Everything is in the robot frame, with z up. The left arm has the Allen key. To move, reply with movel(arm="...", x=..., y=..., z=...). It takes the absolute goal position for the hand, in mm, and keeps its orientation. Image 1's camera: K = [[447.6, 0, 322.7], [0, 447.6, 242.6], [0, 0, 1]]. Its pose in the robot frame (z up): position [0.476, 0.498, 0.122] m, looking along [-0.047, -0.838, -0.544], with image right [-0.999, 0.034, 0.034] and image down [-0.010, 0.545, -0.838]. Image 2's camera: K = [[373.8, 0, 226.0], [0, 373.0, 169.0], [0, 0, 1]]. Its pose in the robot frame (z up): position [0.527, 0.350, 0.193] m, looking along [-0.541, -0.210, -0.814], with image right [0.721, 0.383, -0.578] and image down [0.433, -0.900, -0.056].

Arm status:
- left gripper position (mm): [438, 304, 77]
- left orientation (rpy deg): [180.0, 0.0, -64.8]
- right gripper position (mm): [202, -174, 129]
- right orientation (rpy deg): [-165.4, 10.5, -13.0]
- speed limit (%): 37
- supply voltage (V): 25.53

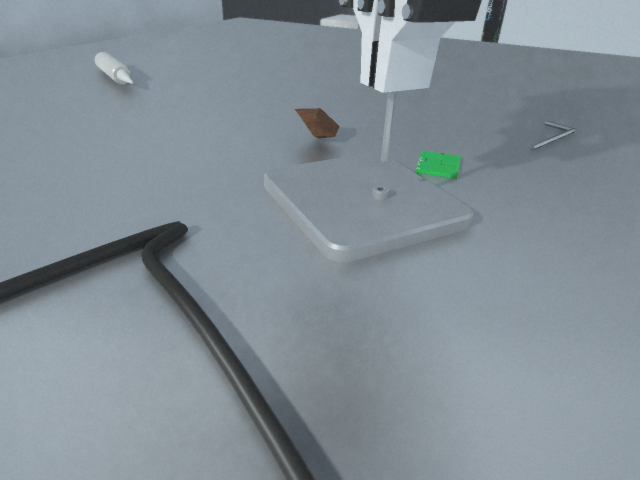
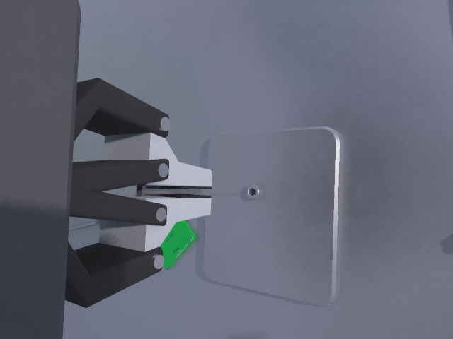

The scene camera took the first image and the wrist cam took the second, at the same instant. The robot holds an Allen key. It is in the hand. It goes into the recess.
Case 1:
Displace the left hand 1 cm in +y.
movel(arm="left", x=438, y=314, z=77)
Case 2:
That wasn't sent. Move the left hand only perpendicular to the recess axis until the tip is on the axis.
movel(arm="left", x=438, y=304, z=77)
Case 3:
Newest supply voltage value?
25.53 V
